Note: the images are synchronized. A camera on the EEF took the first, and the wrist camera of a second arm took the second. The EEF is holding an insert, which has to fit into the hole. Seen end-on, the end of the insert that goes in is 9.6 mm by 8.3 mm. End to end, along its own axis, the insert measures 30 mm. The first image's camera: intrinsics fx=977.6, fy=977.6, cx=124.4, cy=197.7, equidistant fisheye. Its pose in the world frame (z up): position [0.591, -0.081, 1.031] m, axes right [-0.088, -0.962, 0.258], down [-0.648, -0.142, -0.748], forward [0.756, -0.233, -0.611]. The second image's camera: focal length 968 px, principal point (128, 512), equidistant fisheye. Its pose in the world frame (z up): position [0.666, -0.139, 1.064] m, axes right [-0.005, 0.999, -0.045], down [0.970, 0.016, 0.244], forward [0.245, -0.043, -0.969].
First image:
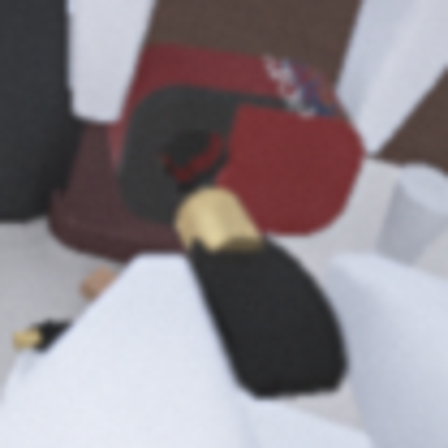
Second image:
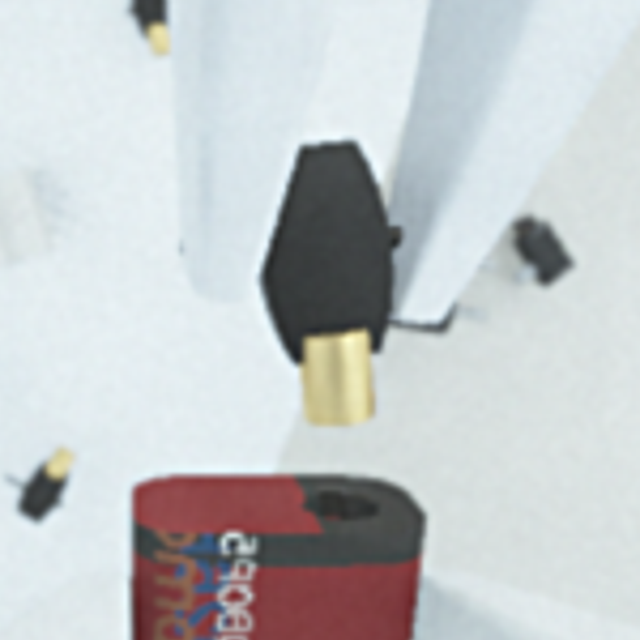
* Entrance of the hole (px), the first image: (196, 159)
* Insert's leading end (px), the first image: (207, 215)
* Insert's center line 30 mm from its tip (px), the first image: (302, 382)
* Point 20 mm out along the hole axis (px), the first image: (225, 251)
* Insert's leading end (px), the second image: (340, 416)
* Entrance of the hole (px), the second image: (340, 504)
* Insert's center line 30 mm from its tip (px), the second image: (308, 147)
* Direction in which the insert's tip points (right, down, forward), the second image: [0.16, 0.92, 0.35]
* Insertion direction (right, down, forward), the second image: [0.00, 0.94, 0.35]
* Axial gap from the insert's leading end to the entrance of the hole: 9.7 mm
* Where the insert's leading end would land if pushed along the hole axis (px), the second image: (334, 498)
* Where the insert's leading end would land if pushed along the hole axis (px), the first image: (194, 173)
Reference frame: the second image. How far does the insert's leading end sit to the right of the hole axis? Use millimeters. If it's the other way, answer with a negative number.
-0.8
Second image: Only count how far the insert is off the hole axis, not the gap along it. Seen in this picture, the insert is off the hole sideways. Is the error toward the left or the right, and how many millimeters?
Toward the left, 0.8 mm
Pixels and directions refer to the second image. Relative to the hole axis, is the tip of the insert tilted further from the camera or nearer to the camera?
Further
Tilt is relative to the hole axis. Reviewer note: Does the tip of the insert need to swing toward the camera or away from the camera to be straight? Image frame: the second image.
The tip needs to swing 3° toward the camera.
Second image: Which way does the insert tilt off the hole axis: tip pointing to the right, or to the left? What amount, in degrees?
Right, 9 degrees
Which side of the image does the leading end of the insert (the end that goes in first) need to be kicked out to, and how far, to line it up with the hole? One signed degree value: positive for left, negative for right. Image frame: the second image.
9°
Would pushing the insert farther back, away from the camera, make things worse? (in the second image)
Yes
